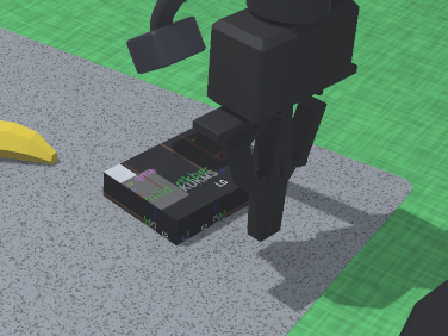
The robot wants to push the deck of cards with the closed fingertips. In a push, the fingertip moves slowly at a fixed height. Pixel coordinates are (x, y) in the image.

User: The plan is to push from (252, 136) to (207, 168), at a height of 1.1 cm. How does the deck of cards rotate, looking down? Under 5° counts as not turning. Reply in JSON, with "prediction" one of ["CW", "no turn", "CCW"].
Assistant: {"prediction": "no turn"}
